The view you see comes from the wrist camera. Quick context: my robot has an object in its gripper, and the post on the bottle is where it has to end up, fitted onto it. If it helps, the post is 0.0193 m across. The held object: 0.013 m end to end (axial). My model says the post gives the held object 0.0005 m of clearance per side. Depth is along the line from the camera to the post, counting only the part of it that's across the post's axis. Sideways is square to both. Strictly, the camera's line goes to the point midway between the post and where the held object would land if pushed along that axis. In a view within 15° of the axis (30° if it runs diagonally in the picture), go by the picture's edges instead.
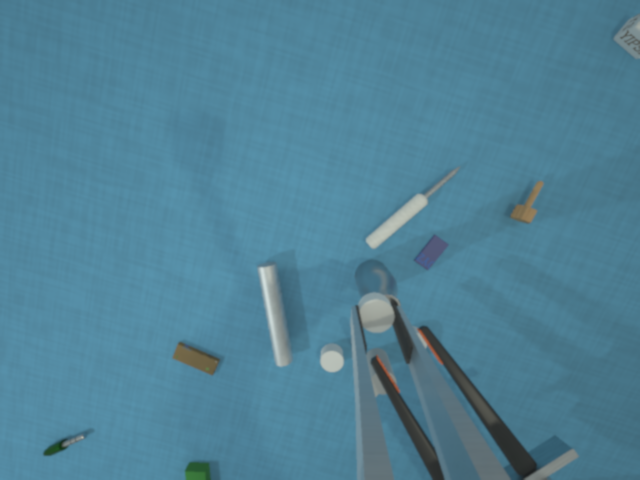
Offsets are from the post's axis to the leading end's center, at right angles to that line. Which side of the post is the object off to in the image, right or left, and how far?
Left, 8.5 mm
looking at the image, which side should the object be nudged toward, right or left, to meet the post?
right
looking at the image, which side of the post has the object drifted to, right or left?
left
